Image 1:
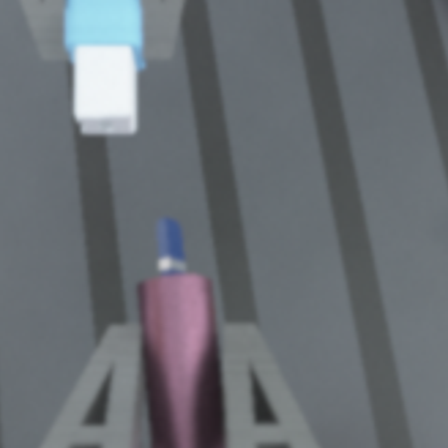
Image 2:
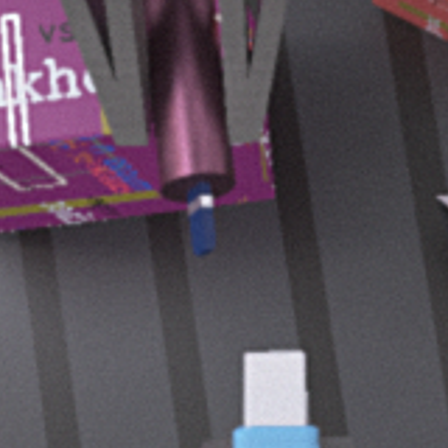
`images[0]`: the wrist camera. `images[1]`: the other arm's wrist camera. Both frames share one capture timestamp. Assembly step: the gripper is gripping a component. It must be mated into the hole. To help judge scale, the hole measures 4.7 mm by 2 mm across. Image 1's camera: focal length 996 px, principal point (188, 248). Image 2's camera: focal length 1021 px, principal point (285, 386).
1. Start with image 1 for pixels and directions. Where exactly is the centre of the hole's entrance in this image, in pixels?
(106, 125)
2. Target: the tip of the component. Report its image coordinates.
(168, 220)
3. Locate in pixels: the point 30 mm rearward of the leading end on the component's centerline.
(187, 421)
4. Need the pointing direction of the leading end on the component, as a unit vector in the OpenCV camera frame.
[-0.10, -0.96, 0.25]
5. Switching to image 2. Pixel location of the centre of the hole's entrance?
(275, 362)
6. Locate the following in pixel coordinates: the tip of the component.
(205, 253)
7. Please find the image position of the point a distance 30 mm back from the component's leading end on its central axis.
(184, 59)
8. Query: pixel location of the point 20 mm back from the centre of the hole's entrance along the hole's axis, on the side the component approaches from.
(273, 233)
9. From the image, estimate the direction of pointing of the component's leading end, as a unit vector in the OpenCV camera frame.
[0.12, 0.98, -0.16]
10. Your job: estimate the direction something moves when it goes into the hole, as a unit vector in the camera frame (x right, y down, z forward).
[0.02, 0.96, -0.27]
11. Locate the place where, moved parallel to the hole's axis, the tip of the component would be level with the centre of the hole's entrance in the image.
(205, 357)
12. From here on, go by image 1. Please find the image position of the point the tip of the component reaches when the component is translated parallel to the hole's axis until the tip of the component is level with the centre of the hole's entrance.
(167, 118)
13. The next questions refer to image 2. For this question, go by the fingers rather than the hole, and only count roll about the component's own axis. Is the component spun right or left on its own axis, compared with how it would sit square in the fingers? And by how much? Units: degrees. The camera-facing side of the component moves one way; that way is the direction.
Hard to tell from this view: probably between 22° right and 65° right. A closer look or another angle would help.
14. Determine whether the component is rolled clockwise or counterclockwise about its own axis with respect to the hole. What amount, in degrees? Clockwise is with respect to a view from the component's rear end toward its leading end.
Unclear from this view: probably between 2° clockwise and 42° counterclockwise. I'd look again from closer, or from another side.
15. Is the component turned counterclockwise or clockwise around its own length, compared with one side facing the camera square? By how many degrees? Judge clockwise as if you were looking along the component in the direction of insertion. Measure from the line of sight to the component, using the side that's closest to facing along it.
Can't tell exactly from this view: probably between 8° clockwise and 35° counterclockwise. A closer look or another angle would help.
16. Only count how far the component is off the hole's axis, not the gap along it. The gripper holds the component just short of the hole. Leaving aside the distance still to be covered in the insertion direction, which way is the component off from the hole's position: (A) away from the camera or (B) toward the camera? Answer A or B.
B
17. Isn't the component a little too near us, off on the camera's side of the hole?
Yes
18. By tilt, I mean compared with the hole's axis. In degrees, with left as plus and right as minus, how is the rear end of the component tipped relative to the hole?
+6°
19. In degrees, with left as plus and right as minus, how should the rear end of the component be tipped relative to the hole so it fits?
-6°
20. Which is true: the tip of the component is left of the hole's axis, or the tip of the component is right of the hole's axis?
Left
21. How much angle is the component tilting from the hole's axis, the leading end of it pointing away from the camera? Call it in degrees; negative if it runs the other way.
6
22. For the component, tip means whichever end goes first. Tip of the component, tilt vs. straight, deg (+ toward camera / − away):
-6°
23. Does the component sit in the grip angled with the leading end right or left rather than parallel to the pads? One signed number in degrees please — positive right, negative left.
5
